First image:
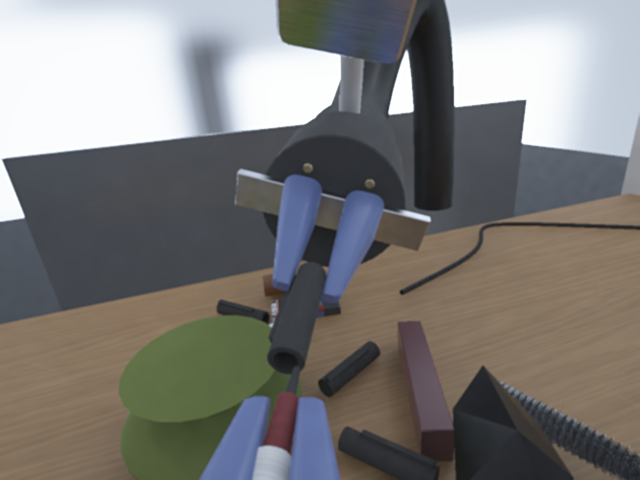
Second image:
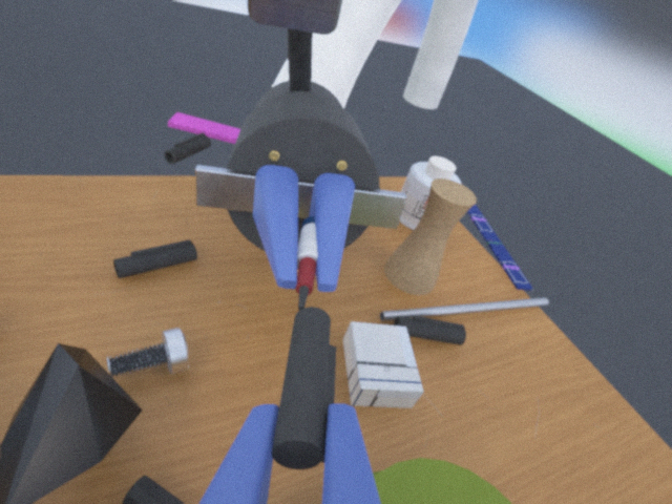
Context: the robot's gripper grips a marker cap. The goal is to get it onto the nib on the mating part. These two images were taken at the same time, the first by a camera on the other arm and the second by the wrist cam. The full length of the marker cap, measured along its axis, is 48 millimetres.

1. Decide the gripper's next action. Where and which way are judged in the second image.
Move the marker cap 4.4 mm to the left and 1.4 mm toward the viewer. Then push it straight on.
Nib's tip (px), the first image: [297, 368]
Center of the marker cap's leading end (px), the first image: [285, 361]
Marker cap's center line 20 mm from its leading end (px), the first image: [298, 318]
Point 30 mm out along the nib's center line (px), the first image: [313, 305]
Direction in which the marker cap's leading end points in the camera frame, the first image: [-0.15, 0.51, -0.85]
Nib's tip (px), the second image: [301, 308]
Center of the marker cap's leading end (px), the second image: [312, 320]
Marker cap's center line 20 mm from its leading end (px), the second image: [307, 365]
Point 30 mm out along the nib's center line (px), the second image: [290, 377]
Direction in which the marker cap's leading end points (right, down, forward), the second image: [0.02, -0.55, 0.84]
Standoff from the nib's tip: 3.5 mm
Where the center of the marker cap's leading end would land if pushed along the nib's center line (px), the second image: [313, 313]
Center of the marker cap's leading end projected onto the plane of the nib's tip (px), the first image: [283, 370]
